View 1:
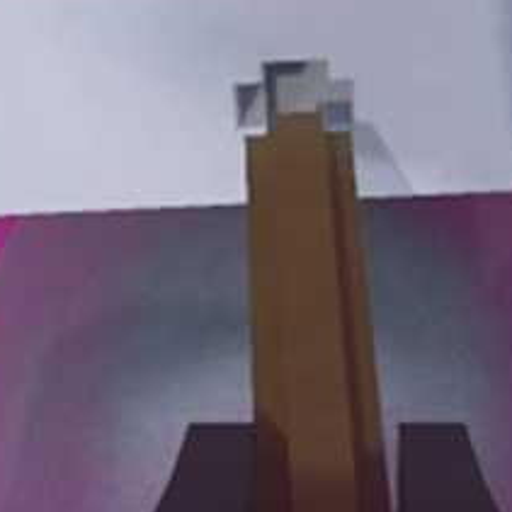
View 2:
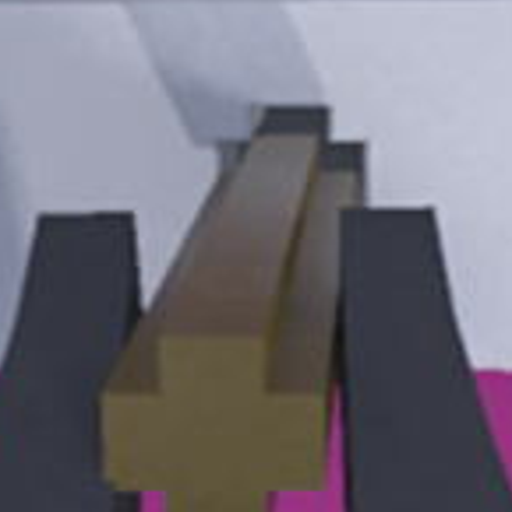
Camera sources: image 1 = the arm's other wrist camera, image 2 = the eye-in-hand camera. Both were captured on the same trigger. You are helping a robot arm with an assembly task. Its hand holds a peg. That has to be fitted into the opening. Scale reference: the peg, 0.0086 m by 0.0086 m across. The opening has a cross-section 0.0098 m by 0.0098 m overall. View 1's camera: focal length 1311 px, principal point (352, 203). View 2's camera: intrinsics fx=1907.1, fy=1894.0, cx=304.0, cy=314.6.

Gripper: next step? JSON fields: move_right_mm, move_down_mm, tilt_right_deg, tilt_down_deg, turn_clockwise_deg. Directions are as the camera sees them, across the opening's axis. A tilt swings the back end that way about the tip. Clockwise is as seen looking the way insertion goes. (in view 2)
{"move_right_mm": -0.1, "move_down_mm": -0.5, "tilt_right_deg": 0, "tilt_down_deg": 0, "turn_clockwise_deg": 0}
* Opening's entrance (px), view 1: (296, 106)
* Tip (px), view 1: (298, 149)
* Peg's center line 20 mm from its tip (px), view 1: (311, 350)
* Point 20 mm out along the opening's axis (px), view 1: (309, 293)
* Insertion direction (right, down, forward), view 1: [-0.08, -0.74, 0.66]
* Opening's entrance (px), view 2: (290, 179)
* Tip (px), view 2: (287, 202)
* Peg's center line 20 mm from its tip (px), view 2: (265, 275)
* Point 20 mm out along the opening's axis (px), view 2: (269, 245)
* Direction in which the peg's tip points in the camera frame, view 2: [0.05, -0.25, 0.97]
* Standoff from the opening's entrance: 6 mm
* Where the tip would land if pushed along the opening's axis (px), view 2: (292, 186)
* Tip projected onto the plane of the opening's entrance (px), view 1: (295, 103)

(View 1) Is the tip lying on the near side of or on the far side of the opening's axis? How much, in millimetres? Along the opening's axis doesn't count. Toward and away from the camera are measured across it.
0 mm

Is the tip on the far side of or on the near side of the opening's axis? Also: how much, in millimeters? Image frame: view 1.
0 mm
